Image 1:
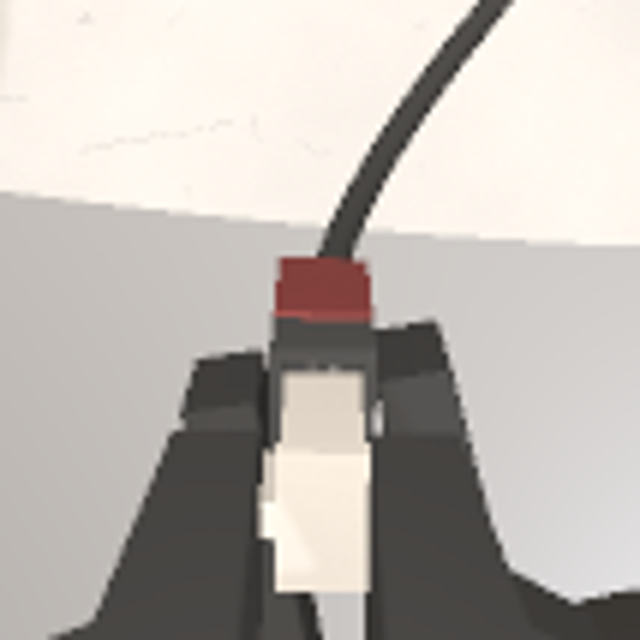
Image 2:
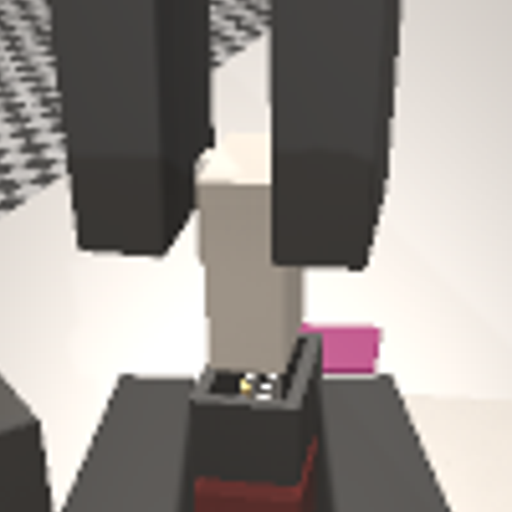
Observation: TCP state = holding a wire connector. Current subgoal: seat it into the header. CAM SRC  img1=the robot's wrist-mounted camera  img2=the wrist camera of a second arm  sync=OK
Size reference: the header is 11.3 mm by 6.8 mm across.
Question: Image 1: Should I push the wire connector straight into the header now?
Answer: Yes. It's lined up and straight, so guide it straight in.
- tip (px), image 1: (322, 430)
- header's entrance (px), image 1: (322, 421)
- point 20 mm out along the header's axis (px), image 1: (322, 525)
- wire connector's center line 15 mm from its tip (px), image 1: (321, 508)
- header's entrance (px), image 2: (258, 365)
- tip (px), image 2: (258, 344)
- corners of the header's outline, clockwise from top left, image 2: (233, 333), (306, 339), (286, 400), (206, 394)
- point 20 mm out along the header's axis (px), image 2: (254, 157)
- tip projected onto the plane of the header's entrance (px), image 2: (258, 365)
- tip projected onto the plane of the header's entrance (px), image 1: (322, 420)
